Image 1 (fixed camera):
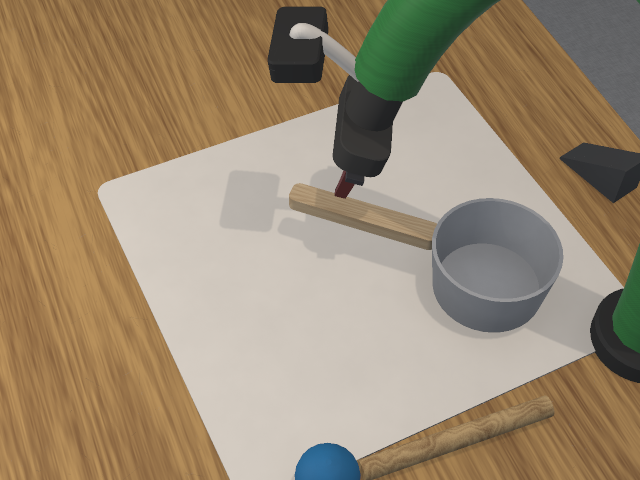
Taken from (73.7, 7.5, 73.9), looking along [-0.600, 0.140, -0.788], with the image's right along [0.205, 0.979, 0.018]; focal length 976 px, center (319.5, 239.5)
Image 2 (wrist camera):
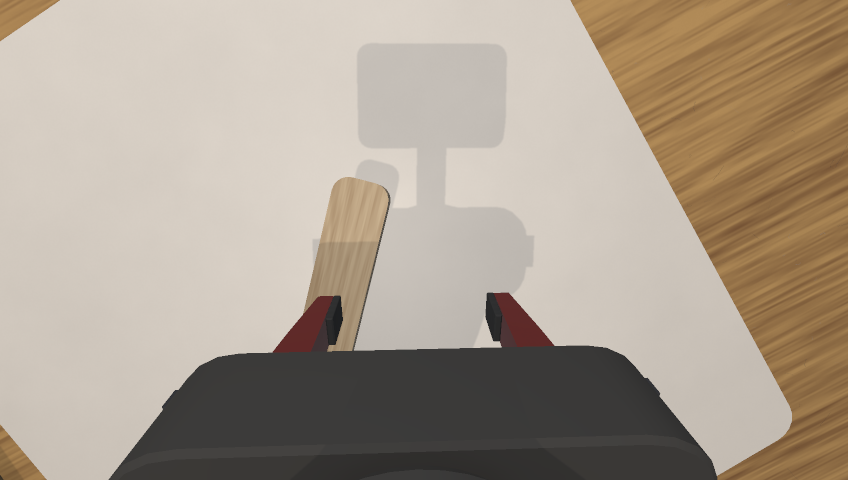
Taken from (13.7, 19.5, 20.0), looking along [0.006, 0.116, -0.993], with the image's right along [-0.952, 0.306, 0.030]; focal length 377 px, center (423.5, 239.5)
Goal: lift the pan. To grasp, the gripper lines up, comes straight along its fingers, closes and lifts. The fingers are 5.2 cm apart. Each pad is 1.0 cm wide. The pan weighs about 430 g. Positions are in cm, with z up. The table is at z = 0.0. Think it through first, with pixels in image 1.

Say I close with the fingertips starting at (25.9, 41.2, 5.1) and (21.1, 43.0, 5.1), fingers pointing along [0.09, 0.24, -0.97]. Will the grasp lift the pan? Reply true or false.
Open fingertips: (564, 244) and (563, 200)
Their height above the table: 5.1 cm
Way in: a finger hits the pan at (558, 239).
Answer: false
